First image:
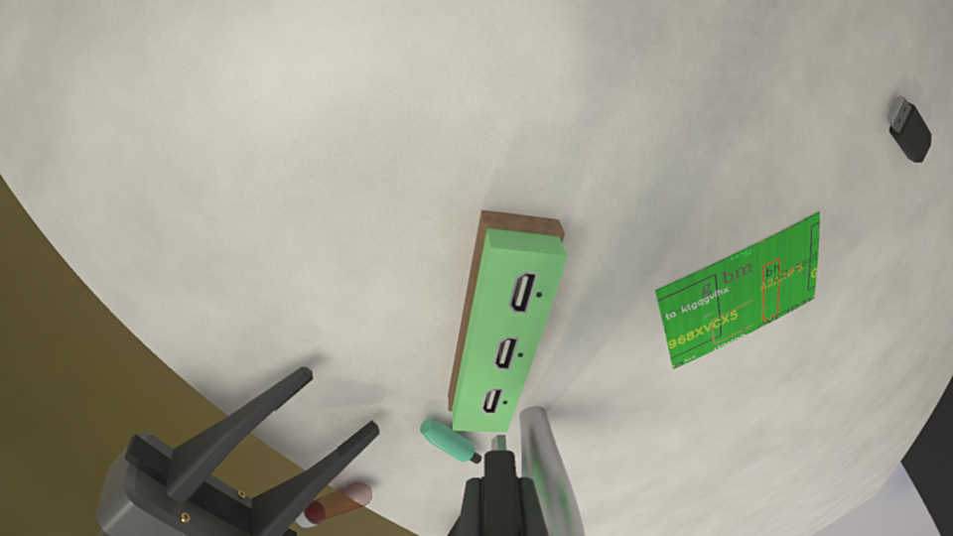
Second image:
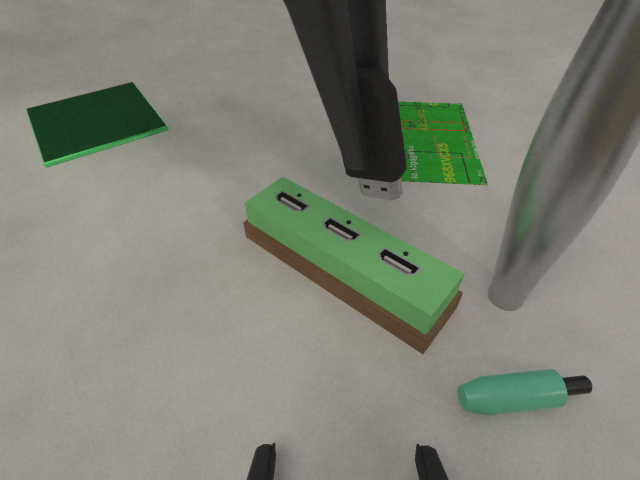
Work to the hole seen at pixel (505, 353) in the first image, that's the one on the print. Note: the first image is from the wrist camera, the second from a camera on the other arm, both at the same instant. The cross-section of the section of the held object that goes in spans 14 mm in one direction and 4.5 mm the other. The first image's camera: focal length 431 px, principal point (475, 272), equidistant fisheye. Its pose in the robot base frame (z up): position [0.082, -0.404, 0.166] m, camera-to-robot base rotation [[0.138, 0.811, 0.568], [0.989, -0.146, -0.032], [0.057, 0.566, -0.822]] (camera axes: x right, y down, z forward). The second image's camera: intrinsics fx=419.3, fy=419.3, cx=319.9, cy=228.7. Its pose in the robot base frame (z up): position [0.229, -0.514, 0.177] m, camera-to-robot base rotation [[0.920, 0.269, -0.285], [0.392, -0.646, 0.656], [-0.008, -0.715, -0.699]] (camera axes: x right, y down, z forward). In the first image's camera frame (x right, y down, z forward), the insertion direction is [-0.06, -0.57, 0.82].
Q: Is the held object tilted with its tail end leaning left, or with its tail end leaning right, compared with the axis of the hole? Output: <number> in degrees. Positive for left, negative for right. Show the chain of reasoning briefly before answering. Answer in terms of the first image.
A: Leading end at (497, 449)
30 mm back along its center line: (501, 522)
If it were straight, that would be at (506, 533)
The difference has a component of 3.8 px left
At about 3.57 px/mm, that's 3.8 / 3.57 = 1.1 mm
Its tail end leans asin(1.1 / 30) = 2° that way, so its leading end points right
Answer: 2
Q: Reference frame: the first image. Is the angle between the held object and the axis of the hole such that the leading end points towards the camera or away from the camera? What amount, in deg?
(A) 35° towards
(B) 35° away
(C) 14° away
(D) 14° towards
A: C
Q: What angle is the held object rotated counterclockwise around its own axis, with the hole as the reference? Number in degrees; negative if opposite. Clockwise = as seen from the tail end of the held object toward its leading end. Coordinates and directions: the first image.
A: 9
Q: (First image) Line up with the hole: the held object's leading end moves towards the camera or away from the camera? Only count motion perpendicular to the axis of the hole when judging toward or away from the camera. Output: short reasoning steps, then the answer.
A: The first image: leading end at (497, 449), hole at (505, 353)
The second image: leading end at (380, 194), hole at (340, 229)
Let g be the gap along the axis, d the offset away from the first image's camera, and s the offset to the right in the first image
s ≈ -6.5 mm
In the first image it looks 31.2 mm out along the axis: 0.72 g + 0.7 d + 0.02 s = 31.2
In the second image it looks 12.0 mm out along the axis: 0.71 g - 0.25 d + 0.65 s = 12.0
Solving: g = 28.3 mm, d = 15.6 mm
Answer: towards
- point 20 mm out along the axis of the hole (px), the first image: (512, 398)
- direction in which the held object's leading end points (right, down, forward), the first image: [0.01, -0.36, 0.93]
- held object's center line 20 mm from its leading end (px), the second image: (370, 140)
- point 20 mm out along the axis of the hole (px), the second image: (341, 190)
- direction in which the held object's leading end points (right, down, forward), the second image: [0.24, 0.74, 0.63]
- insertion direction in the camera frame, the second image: [0.01, 0.71, 0.70]
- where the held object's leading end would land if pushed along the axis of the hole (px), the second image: (373, 253)
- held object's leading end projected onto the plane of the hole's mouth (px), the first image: (490, 385)
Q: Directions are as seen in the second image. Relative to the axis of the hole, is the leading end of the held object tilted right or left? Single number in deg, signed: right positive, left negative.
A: 14
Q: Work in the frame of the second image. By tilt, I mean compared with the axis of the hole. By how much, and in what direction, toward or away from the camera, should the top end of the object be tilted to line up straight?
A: 2° toward the camera
